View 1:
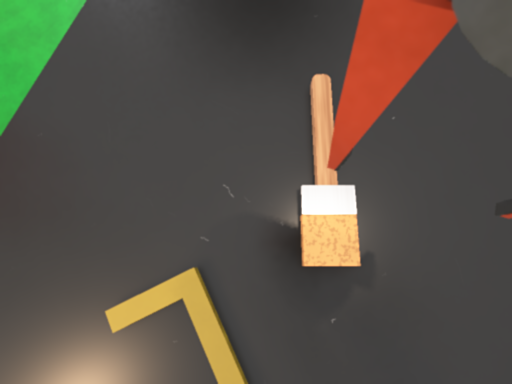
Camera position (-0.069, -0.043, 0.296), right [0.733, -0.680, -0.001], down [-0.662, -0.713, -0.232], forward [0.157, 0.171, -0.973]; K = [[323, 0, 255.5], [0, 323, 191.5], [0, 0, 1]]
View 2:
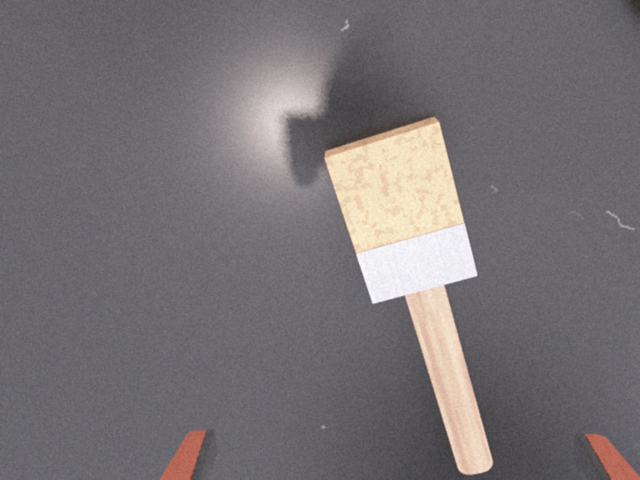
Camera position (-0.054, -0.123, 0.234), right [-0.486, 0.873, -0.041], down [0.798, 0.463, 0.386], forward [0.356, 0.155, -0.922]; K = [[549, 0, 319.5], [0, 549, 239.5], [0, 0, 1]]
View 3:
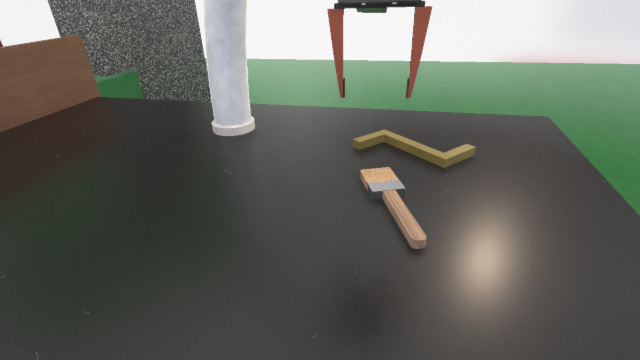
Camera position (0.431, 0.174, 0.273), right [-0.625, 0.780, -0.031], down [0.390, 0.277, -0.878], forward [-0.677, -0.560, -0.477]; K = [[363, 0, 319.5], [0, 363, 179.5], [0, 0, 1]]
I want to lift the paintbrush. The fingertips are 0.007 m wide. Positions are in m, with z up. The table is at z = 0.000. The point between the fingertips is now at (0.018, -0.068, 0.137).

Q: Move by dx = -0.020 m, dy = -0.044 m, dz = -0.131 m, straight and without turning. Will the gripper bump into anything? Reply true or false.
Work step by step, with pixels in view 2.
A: Path of the gripper's tip: (392, 441) to (302, 141)
Height above the table: 0.137 m to 0.006 m
After 0.134 m, a finger hits the paintbrush at (406, 139).
Answer: true

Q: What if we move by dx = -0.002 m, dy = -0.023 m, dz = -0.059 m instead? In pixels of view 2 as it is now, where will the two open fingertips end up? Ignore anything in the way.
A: (194, 273) and (446, 272)

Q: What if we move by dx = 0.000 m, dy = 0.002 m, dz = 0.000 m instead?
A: (223, 442) and (578, 446)

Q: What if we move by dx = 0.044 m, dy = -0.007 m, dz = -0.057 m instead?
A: (181, 399) and (410, 400)

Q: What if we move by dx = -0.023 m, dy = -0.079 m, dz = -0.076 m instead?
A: (73, 119) and (323, 115)

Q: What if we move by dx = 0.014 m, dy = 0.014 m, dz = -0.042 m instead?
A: (265, 391) and (525, 393)

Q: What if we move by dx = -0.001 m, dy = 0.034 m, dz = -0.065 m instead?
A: (345, 343) and (580, 343)
